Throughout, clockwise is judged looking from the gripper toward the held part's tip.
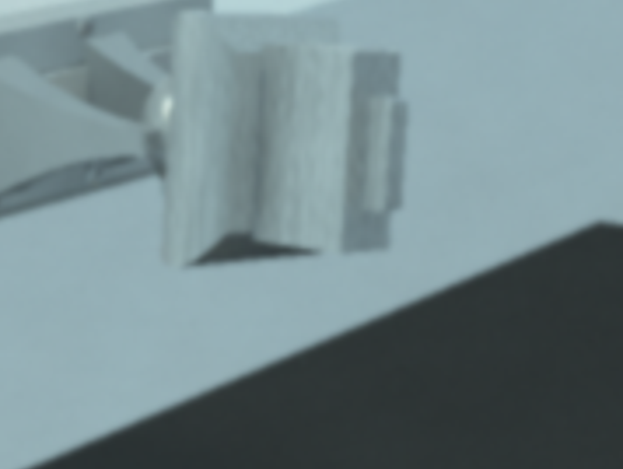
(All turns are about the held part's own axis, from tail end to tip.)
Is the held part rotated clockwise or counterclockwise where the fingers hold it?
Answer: Counterclockwise
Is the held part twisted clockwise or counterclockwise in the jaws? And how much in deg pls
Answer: Counterclockwise, 9°
